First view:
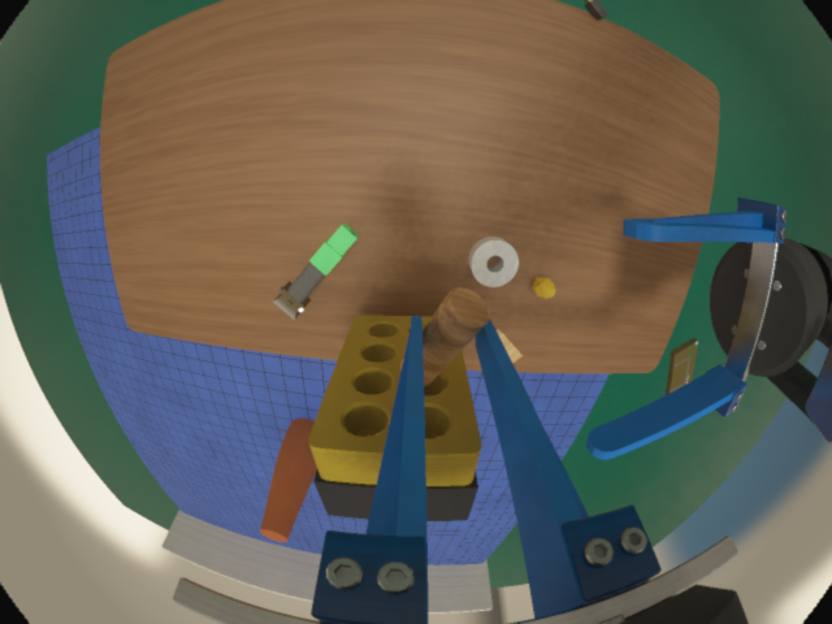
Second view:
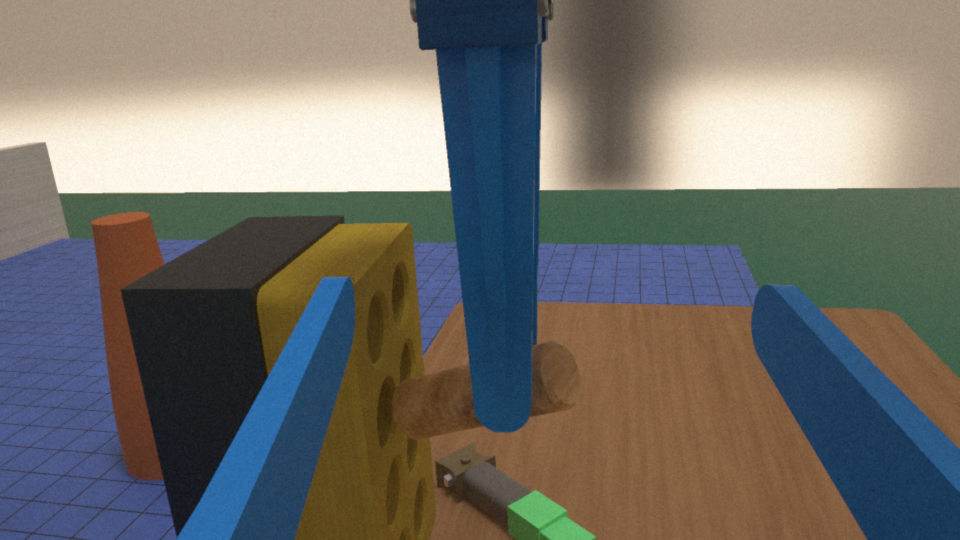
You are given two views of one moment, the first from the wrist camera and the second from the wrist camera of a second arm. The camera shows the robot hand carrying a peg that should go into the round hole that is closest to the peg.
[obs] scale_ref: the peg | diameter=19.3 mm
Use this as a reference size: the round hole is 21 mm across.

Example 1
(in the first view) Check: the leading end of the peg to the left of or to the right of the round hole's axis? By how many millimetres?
5.3 mm left
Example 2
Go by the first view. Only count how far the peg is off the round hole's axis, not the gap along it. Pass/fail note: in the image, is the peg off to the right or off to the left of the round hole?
Off to the left
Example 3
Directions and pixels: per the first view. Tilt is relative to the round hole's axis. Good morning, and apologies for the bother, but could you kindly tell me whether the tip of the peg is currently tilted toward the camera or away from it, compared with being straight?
Away
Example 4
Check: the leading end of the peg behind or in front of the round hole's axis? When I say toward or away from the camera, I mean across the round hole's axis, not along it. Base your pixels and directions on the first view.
behind
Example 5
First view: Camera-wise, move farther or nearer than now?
Nearer
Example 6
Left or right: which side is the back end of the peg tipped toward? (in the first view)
Right
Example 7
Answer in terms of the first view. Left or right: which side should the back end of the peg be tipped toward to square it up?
Left
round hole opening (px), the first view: (426, 381)
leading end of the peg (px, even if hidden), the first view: (416, 370)
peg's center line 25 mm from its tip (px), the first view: (435, 347)
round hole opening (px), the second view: (387, 414)
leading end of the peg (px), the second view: (410, 409)
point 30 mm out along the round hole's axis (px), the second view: (482, 416)
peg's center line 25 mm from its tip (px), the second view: (470, 395)
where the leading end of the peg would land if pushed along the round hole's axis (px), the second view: (392, 409)
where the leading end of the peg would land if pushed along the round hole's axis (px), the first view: (416, 379)
